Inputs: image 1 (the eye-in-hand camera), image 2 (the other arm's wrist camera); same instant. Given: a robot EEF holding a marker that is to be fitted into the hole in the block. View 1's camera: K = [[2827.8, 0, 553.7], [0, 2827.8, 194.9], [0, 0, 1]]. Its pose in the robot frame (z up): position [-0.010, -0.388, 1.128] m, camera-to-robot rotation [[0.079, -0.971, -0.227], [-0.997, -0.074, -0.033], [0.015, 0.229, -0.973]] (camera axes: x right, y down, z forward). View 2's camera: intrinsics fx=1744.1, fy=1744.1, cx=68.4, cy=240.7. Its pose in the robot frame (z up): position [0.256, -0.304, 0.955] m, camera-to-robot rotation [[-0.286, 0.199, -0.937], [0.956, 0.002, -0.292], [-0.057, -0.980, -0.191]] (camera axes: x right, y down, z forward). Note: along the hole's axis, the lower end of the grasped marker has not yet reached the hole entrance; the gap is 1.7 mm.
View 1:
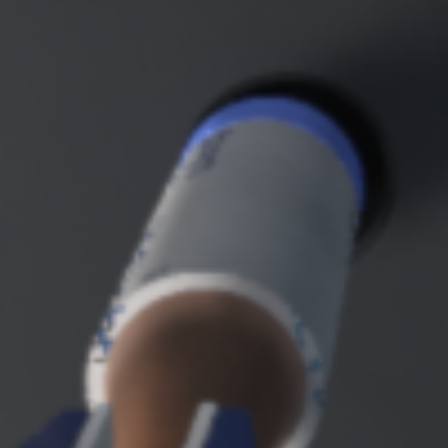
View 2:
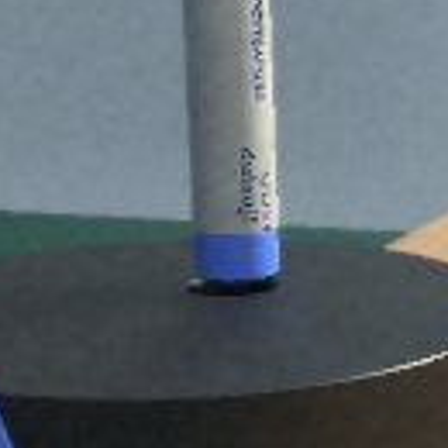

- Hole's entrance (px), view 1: (289, 178)
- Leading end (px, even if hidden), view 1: (271, 185)
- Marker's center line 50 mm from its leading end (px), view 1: (217, 349)
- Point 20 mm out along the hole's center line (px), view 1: (270, 232)
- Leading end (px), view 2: (236, 276)
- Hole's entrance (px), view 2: (229, 285)
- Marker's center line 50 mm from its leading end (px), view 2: (225, 16)
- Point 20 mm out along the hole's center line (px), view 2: (225, 183)
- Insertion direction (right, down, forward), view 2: [0.06, 0.98, 0.19]
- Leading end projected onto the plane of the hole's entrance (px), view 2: (237, 285)
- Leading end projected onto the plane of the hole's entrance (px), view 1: (272, 180)

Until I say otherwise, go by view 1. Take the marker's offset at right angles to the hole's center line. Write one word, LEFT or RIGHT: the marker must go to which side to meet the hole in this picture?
RIGHT

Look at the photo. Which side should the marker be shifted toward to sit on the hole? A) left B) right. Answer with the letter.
B

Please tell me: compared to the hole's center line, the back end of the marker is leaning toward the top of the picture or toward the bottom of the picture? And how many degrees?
Down, 1°

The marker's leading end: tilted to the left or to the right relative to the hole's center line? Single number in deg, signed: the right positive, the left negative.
0

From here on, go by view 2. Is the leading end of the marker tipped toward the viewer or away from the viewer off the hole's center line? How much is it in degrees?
Toward, 1°
